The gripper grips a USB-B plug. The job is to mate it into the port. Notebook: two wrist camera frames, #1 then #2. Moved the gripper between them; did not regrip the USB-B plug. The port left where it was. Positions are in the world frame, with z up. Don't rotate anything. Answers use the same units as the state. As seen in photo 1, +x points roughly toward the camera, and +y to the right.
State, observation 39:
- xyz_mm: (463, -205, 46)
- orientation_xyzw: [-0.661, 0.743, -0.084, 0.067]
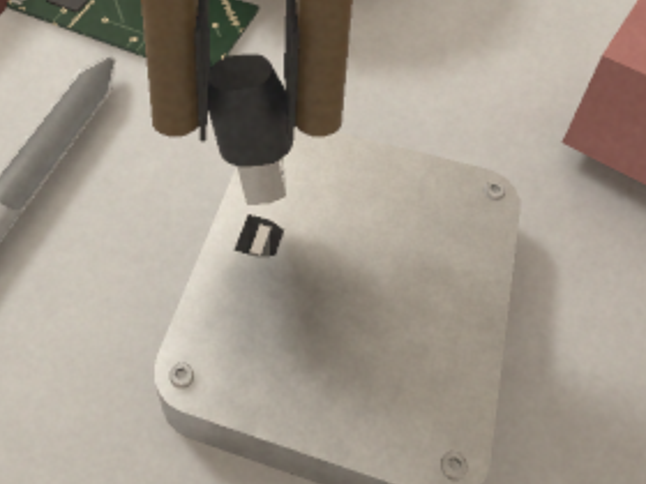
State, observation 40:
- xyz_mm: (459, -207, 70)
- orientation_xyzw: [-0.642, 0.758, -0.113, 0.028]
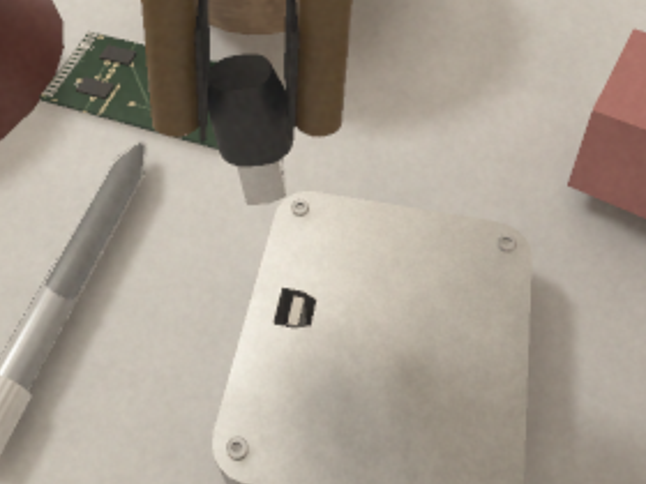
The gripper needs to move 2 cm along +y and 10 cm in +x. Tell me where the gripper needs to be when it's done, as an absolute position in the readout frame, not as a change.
(559, -187, 70)
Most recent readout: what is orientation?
[-0.642, 0.758, -0.113, 0.028]
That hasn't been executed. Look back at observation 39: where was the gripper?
(463, -205, 46)
